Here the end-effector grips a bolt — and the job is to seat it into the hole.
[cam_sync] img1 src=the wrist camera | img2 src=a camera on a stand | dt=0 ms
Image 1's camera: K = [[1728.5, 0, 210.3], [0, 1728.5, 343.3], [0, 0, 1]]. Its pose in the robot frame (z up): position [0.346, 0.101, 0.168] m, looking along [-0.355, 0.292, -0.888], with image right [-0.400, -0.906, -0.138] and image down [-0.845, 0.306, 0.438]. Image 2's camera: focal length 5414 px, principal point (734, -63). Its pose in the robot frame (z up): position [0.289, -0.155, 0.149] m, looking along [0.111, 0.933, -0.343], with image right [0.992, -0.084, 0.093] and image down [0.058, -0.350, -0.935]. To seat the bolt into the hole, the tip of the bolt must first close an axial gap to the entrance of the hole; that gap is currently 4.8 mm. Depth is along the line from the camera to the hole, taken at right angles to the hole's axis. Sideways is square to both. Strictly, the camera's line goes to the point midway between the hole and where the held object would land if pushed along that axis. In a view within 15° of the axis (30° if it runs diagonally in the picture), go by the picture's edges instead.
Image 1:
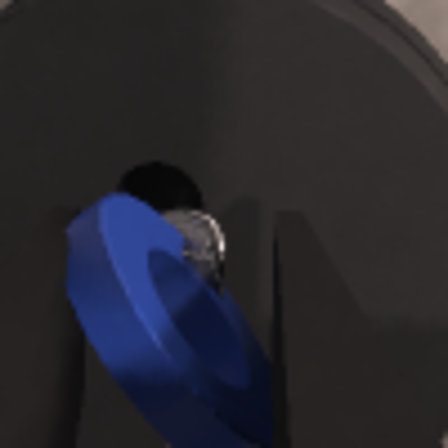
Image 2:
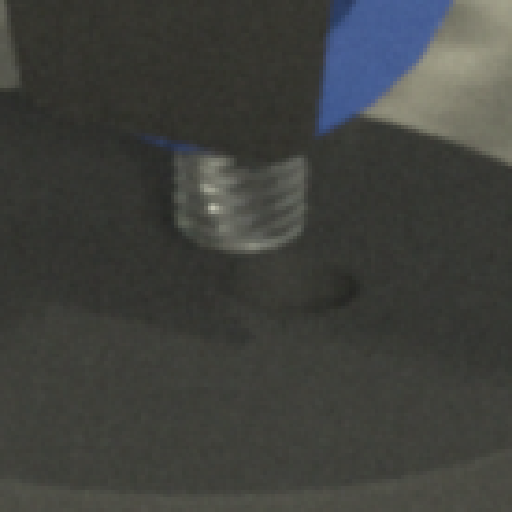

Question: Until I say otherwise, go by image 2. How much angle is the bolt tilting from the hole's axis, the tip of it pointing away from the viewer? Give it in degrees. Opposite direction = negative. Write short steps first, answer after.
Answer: If it were straight, the bolt would be seen about 67° from end-on
It's seen about 60° from end-on
Its tail end leans 67 - 60 = 7° toward the viewer, so its tip points away from the viewer
So: 7

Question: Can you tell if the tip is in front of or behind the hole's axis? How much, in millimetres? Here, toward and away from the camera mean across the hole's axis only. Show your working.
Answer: Image 2: tip at (240, 223), hole at (287, 283)
Image 1: tip at (183, 245), hole at (158, 204)
Let g be the gap along the axis, d the offset away from image 2's camera, and s the offset to the right in image 2
s ≈ -3.1 mm
In image 2 it looks 3.5 mm out along the axis: 0.91 g + 0.41 d = 3.5
In image 1 it looks 3.8 mm across the axis (right is positive): -0.7 d - 0.71 s = 3.8
Solving: g = 4.9 mm, d = -2.3 mm
So: In front, 2.3 mm
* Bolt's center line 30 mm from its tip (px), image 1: (172, 393)
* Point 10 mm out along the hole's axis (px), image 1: (140, 244)
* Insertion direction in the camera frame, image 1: [0.14, -0.44, 0.89]
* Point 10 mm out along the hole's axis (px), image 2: (298, 134)
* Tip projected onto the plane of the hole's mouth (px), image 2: (235, 295)
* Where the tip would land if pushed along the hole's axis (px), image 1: (191, 226)
